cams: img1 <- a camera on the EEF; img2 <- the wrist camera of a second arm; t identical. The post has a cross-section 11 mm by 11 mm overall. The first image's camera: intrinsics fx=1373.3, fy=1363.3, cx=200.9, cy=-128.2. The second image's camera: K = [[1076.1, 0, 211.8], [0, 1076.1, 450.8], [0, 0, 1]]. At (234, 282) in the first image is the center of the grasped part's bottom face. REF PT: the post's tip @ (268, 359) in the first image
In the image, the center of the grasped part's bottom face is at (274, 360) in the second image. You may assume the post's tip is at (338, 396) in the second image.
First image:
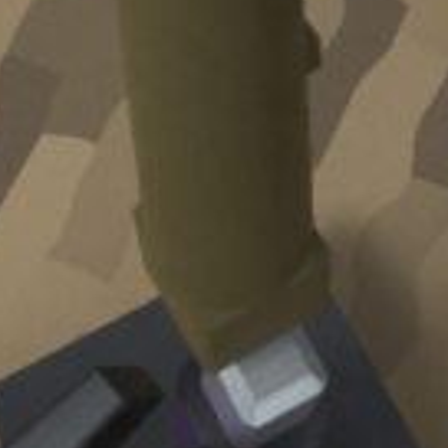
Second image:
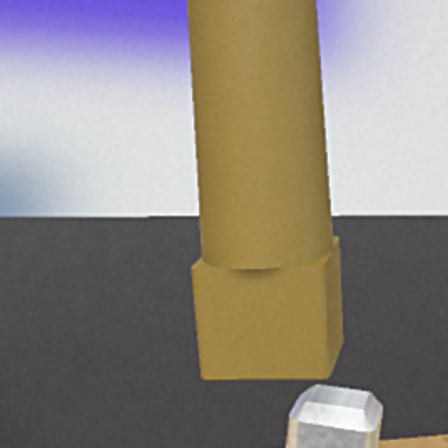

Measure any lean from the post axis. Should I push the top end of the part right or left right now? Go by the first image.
Right

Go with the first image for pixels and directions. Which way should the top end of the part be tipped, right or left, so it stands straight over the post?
It should be tipped right.

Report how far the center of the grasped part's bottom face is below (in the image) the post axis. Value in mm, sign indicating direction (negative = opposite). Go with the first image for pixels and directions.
-7.8

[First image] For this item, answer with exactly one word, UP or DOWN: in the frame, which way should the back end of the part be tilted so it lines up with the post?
DOWN

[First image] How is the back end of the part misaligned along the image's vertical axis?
Tilted up
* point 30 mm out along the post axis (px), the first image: (293, 294)
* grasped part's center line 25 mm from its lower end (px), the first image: (226, 188)
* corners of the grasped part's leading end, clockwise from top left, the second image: (226, 343), (344, 341), (329, 380), (199, 381)
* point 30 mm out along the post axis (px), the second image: (367, 156)
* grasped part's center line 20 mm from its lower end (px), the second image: (264, 203)
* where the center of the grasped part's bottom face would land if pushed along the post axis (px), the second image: (272, 386)
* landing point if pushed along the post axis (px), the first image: (233, 290)
